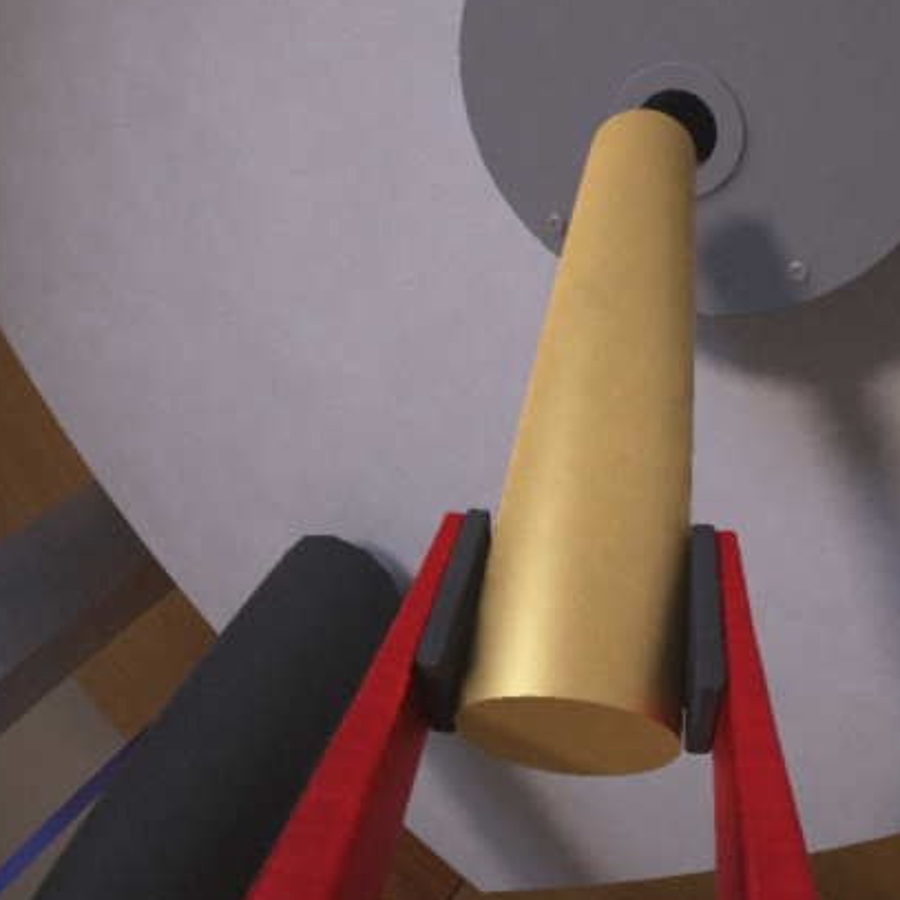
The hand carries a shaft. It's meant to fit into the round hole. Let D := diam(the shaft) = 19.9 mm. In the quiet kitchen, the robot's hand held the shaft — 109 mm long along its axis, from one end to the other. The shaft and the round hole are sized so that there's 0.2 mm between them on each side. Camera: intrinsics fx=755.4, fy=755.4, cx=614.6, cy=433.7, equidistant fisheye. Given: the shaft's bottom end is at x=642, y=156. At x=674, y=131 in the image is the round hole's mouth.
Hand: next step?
Tilt the shaft's rear end 22.6° toward the top of the picture and 10.3° to the far side, pivoting on its leading end. Move the shaft 3.1 mm toward the top of the picture and 3.6 mm to the far side. Then push it straight in.
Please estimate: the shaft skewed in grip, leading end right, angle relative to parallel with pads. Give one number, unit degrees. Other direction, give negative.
1.2
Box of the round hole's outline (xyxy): [633, 88, 717, 174]
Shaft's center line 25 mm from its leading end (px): x=634, y=222
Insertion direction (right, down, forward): [0.38, -0.44, 0.81]
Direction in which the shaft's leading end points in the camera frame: [0.09, -0.72, 0.68]
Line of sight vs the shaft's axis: 25.7°
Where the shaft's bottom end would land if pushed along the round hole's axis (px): x=693, y=140
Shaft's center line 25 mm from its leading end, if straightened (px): x=588, y=175
